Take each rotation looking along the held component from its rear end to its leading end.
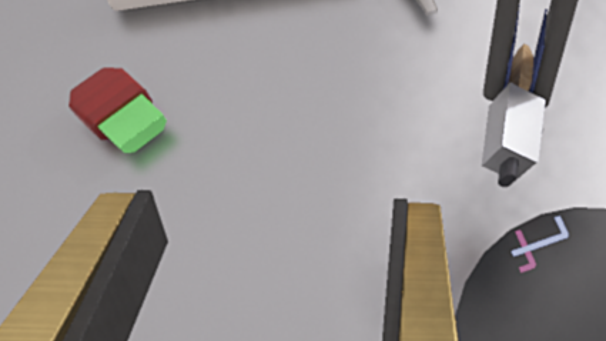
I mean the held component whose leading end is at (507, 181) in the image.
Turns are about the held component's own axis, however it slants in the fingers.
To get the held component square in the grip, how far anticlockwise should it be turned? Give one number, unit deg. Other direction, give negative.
-25
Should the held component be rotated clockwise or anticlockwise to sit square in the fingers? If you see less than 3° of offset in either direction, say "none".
clockwise
